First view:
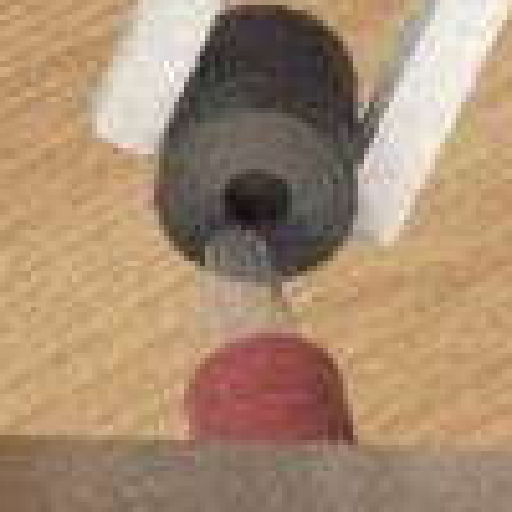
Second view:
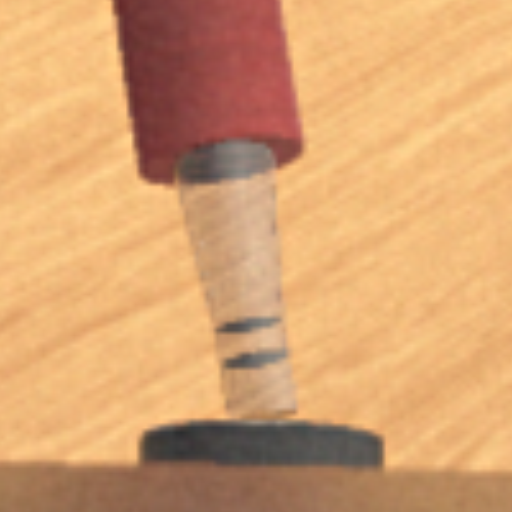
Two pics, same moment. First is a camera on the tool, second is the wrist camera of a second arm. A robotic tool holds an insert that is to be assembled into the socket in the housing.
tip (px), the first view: (235, 249)
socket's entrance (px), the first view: (256, 200)
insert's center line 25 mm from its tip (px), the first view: (268, 415)
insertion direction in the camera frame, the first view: [0.00, -0.66, 0.75]
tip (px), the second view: (263, 417)
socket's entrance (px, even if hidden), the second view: (262, 435)
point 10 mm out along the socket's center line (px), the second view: (264, 314)
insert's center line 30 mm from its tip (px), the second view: (208, 75)
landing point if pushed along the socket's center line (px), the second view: (262, 443)
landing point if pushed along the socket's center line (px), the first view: (236, 238)
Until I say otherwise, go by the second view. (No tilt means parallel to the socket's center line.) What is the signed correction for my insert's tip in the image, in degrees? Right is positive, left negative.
-10°
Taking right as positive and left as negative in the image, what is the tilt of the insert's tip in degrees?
10°
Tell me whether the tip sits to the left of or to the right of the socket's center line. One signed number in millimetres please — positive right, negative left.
0
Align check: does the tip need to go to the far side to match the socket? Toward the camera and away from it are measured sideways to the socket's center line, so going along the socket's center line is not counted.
no
